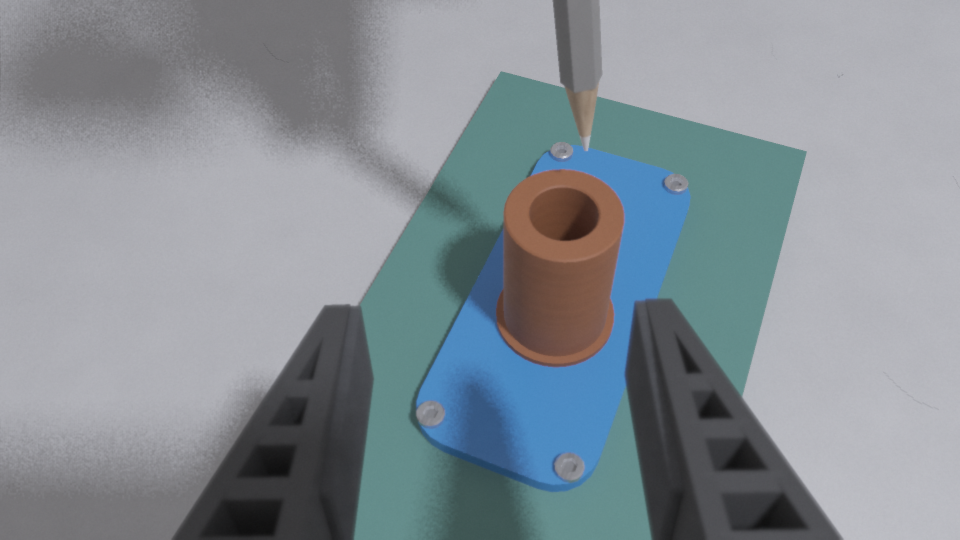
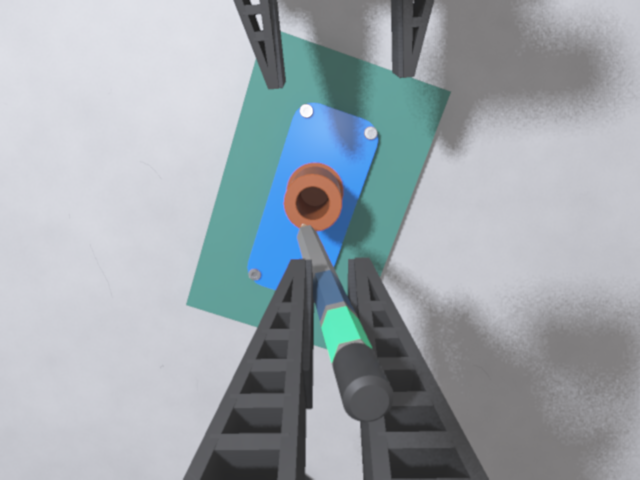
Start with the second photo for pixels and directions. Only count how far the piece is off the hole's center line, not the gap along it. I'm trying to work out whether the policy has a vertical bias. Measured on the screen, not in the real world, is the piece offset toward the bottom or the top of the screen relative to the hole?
Bottom

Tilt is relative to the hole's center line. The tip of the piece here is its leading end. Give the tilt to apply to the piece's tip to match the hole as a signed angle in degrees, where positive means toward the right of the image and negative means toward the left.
+7°

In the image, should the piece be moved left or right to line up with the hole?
Right

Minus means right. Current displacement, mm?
3.8 mm

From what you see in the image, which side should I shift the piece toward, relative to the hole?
The right
